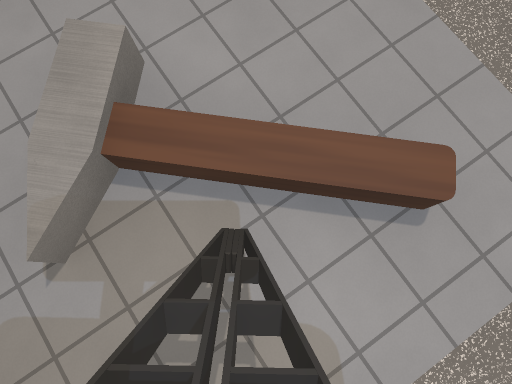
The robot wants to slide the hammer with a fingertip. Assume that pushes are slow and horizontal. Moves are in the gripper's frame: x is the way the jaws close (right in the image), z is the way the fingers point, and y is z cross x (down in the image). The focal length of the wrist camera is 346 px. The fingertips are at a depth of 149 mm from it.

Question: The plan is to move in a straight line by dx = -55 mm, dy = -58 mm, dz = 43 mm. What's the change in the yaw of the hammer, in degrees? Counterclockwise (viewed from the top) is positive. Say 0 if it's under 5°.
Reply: 48

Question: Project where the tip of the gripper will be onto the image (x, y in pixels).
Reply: [125, 84]

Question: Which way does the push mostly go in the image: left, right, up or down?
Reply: up

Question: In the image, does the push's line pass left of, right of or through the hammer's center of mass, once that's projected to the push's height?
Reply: Right of it

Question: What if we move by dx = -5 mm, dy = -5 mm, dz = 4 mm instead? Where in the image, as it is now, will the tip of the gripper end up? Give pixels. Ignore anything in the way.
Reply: [224, 222]
